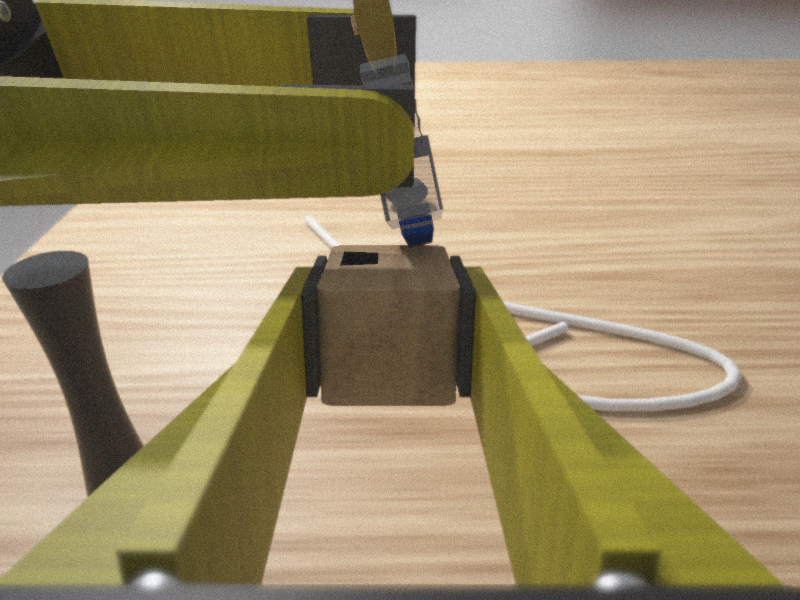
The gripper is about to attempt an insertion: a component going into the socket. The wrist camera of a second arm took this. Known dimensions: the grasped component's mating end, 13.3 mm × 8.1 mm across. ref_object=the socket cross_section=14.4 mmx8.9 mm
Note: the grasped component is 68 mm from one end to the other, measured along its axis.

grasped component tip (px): [420, 244]
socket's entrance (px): [360, 258]
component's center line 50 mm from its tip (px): [380, 50]
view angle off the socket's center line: 75.7 degrees
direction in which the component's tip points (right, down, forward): [0.20, 0.98, 0.02]
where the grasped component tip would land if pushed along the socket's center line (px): [420, 253]

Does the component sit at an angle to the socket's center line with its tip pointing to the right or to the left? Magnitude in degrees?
right, 11.7 degrees

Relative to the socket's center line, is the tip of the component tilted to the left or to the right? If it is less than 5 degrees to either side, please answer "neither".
right

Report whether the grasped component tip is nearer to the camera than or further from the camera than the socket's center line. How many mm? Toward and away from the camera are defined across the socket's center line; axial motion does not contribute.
further, 5 mm

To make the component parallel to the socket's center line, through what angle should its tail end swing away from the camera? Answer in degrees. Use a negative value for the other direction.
-16.8

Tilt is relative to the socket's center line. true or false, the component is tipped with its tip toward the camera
true
